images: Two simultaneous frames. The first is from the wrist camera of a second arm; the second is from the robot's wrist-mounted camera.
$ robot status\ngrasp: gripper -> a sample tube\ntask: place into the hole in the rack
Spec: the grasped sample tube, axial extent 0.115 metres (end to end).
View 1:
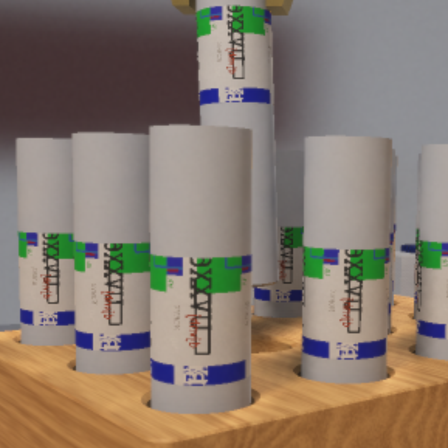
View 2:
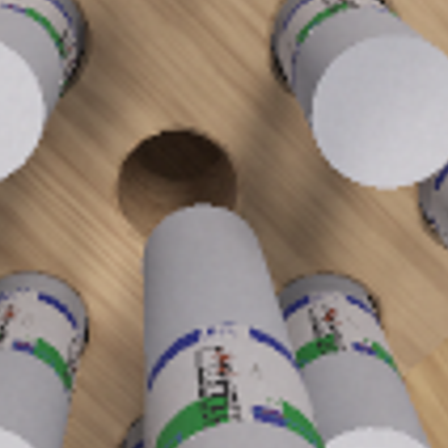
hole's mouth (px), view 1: [252, 343]
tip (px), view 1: [243, 284]
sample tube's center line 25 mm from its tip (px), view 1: [240, 207]
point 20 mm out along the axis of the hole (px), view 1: [253, 281]
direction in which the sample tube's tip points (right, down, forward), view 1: [0.02, 0.99, 0.10]
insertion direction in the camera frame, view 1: [-0.02, 0.99, 0.10]
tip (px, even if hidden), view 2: [202, 260]
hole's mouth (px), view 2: [177, 190]
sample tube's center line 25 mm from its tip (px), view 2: [210, 311]
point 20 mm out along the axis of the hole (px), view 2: [177, 221]
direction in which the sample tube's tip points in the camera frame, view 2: [-0.04, -0.24, 0.97]
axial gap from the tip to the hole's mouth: 17.8 mm
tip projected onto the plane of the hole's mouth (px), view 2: [200, 230]
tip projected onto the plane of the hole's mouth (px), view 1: [242, 337]

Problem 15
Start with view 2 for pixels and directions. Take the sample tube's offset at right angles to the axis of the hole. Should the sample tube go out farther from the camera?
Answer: No

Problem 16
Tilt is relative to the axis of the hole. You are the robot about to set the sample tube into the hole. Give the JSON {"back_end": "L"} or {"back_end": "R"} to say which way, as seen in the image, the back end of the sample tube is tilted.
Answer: {"back_end": "R"}

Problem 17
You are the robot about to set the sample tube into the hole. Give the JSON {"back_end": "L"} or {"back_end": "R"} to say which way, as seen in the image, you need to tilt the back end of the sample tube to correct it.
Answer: {"back_end": "L"}

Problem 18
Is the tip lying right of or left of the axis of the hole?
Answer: right

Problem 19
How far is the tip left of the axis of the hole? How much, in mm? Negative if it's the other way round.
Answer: -4.6

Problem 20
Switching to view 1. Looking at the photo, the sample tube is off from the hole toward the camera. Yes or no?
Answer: No

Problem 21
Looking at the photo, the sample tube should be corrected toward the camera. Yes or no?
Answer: Yes
